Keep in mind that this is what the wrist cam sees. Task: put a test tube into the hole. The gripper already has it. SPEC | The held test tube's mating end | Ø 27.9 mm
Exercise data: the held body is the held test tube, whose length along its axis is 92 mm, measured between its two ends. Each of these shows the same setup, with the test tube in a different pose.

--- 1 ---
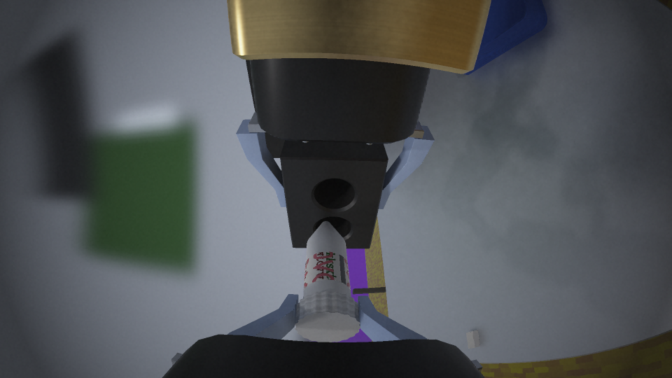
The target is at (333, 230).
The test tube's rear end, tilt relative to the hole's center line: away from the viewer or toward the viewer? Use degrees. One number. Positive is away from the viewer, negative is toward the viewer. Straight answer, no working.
-11

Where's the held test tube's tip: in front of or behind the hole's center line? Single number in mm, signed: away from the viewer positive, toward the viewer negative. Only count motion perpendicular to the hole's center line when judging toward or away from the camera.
-8.0

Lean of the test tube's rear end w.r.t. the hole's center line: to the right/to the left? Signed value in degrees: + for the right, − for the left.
1

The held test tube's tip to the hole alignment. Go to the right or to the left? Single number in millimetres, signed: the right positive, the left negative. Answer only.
5.8
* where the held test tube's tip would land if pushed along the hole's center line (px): (326, 223)
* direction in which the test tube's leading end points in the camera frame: [-0.04, -0.49, 0.87]
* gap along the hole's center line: 0.8 mm

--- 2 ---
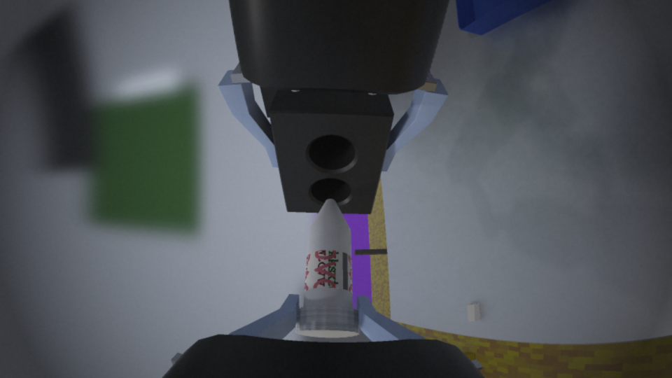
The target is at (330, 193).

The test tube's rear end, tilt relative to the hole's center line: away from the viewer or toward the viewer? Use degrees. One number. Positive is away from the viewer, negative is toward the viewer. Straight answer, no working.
0

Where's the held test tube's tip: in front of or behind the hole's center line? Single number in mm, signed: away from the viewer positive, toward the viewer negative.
0.0

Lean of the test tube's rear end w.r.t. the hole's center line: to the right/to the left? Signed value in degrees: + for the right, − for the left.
0

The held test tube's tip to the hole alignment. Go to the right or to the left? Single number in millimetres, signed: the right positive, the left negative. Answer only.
0.0
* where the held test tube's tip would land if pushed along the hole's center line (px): (330, 193)
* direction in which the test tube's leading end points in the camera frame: [0.01, -0.76, 0.65]
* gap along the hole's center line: 7.7 mm

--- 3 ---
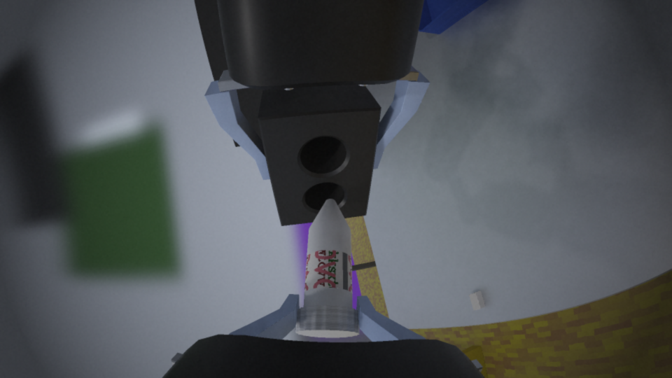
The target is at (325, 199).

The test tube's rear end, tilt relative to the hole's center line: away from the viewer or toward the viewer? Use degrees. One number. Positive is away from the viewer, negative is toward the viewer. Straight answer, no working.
4

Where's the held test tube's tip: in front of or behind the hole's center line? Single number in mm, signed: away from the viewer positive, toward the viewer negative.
0.4

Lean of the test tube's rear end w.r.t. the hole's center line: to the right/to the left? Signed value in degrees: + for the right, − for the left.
-11

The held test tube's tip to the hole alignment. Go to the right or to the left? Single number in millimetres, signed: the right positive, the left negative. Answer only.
-3.5
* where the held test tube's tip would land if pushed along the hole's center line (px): (329, 198)
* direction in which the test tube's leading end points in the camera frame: [0.01, -0.76, 0.65]
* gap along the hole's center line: 3.3 mm

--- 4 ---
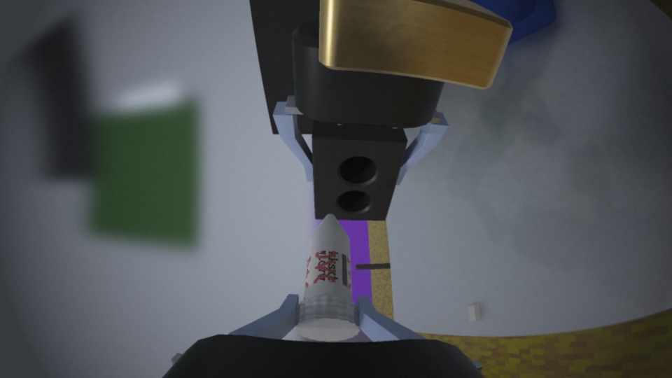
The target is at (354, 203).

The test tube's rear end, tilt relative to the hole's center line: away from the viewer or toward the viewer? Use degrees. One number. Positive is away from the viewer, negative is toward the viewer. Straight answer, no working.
-10

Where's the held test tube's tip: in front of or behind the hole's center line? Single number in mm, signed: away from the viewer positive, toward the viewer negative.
-18.3

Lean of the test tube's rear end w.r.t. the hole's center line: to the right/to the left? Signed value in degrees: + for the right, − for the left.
0

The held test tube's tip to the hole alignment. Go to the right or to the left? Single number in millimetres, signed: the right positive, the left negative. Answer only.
20.0
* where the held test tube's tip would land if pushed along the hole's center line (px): (331, 189)
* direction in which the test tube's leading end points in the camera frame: [0.00, -0.58, 0.81]
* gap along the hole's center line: 29.5 mm

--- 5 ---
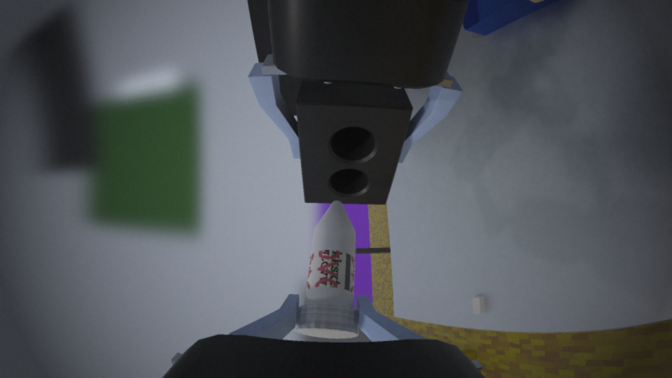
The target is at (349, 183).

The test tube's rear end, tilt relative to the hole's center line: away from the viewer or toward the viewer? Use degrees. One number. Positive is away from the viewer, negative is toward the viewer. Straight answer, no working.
-2

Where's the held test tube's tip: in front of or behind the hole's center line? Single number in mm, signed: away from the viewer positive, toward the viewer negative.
0.3

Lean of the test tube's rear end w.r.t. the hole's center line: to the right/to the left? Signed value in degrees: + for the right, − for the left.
-3

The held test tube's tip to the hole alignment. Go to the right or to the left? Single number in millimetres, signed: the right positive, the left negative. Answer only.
9.3
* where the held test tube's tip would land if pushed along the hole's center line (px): (337, 184)
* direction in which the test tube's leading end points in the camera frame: [0.06, -0.74, 0.67]
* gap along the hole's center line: 18.5 mm

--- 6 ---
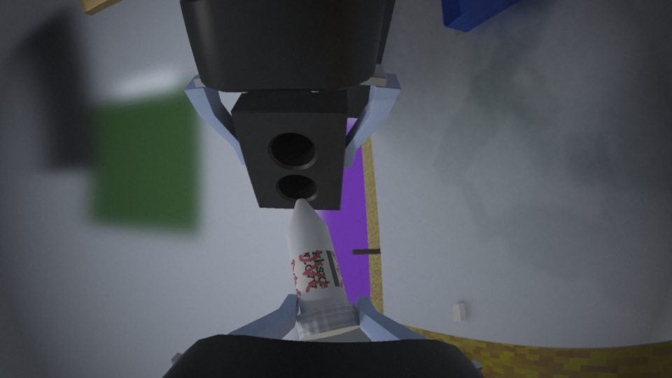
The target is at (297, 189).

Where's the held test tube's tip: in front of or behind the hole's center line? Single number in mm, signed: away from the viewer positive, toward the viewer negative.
-5.7

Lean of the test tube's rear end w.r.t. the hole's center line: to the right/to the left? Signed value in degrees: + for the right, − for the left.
15

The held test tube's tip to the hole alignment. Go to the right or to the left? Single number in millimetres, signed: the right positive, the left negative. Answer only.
-3.9
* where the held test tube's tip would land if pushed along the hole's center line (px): (302, 185)
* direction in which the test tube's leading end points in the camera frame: [-0.24, -0.77, 0.59]
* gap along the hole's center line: 15.1 mm

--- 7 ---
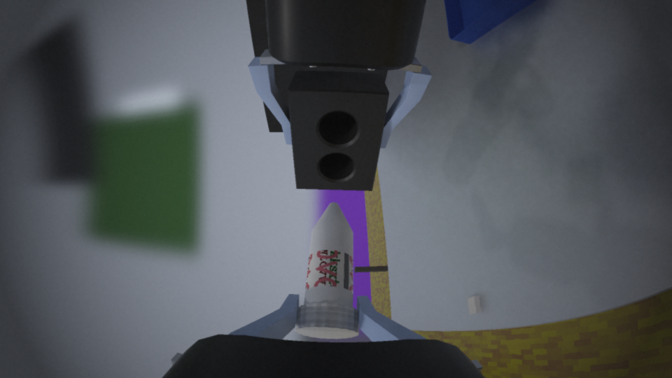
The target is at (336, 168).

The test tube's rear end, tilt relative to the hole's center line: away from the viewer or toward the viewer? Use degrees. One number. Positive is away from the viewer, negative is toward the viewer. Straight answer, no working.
1

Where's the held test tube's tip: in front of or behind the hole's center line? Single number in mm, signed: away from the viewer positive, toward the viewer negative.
1.9

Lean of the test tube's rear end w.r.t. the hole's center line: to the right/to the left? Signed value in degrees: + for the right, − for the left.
-2

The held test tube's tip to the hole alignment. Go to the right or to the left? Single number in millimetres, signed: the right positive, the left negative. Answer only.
1.8
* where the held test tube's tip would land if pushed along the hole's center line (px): (334, 170)
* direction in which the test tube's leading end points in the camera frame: [0.04, -0.72, 0.69]
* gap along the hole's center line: 39.7 mm

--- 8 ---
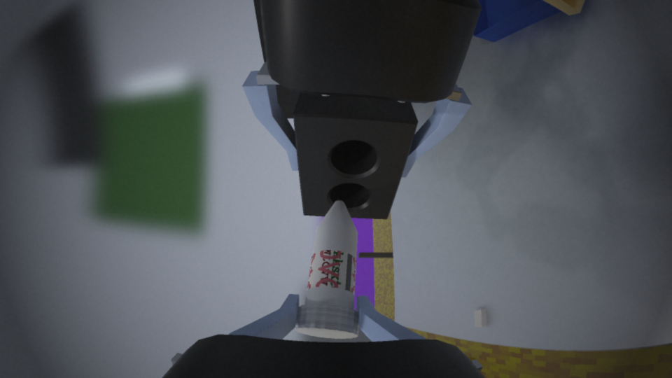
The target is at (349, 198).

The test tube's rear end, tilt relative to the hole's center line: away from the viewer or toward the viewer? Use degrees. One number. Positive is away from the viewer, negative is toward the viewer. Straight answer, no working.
-1

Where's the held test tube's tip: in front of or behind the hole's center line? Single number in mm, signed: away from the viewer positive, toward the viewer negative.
-0.4

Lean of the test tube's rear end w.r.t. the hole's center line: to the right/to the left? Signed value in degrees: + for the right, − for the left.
-3

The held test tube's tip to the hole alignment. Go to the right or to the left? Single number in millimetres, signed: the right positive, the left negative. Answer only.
7.2
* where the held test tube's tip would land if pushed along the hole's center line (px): (339, 197)
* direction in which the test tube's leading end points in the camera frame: [0.09, -0.75, 0.66]
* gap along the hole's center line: 5.4 mm
